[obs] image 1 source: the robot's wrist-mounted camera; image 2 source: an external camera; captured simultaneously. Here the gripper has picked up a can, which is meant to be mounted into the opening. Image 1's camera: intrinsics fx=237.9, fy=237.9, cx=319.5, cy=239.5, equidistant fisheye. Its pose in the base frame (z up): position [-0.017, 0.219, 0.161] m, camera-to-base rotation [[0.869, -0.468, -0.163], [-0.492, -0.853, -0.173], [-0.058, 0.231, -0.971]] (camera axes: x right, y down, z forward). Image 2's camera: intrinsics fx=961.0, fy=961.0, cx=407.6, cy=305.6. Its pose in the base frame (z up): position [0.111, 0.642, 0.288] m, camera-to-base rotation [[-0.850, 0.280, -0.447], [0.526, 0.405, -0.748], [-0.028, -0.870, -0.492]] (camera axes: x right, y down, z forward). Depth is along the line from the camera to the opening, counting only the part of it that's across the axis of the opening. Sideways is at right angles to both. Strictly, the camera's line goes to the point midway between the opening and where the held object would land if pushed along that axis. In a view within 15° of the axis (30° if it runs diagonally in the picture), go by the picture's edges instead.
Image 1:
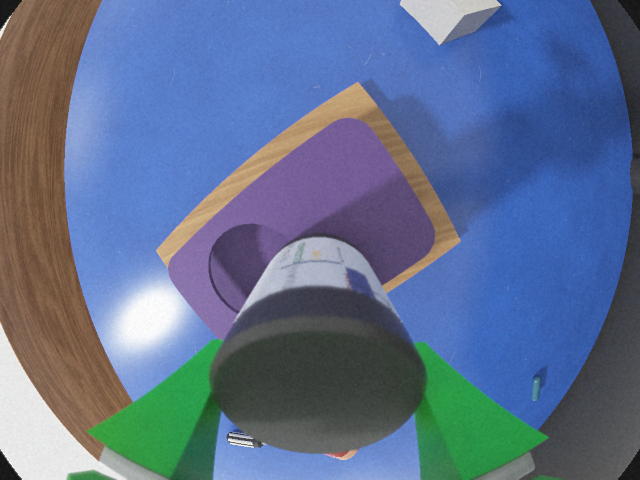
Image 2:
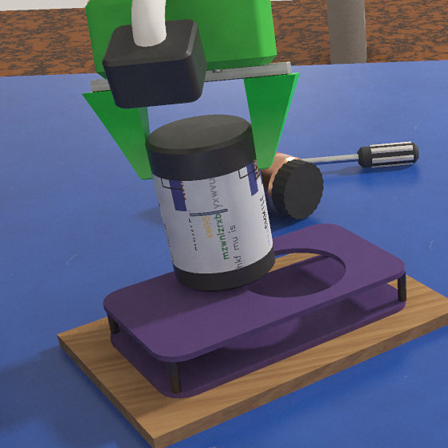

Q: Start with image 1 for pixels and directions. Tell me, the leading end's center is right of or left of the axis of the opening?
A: Right

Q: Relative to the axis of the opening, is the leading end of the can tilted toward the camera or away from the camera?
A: Away

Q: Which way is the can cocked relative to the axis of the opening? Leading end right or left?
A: Left

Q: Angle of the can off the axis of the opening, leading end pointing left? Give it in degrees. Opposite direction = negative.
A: +3
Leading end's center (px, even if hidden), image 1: (319, 283)
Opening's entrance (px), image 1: (254, 276)
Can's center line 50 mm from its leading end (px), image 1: (318, 340)
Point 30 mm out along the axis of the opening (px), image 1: (234, 300)
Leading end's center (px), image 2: (226, 269)
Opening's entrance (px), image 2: (292, 271)
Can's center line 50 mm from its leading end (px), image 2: (209, 186)
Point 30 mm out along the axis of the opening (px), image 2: (287, 222)
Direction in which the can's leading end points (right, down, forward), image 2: [0.08, 0.87, 0.49]
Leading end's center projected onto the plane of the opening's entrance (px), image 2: (226, 273)
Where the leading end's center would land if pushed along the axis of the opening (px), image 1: (319, 281)
